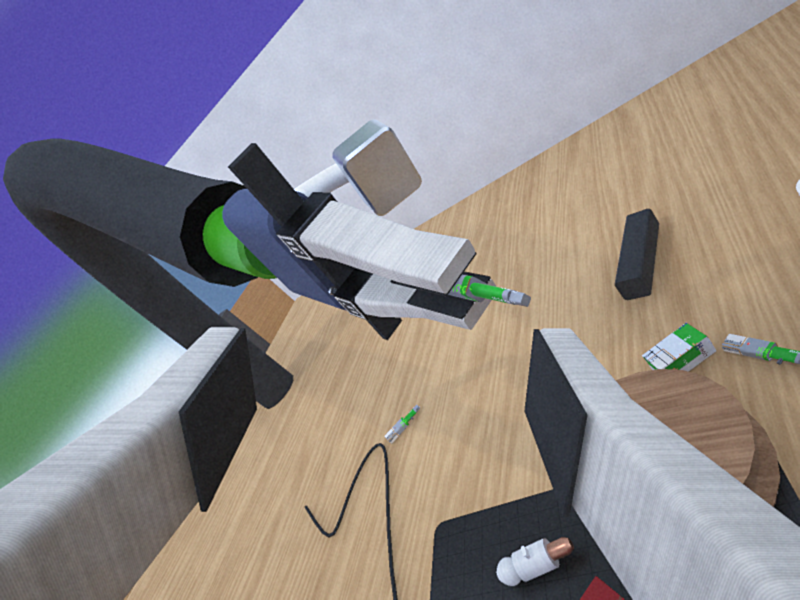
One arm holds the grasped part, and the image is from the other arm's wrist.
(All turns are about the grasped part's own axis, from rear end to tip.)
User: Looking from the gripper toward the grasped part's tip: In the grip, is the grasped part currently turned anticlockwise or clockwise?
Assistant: Clockwise

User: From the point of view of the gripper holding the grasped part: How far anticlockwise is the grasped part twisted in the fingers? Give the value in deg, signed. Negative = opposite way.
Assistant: -23

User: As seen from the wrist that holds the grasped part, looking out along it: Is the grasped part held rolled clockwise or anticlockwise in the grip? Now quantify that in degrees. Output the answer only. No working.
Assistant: 23 deg clockwise

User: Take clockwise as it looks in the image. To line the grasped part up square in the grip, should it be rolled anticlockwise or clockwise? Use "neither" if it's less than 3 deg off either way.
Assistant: Clockwise
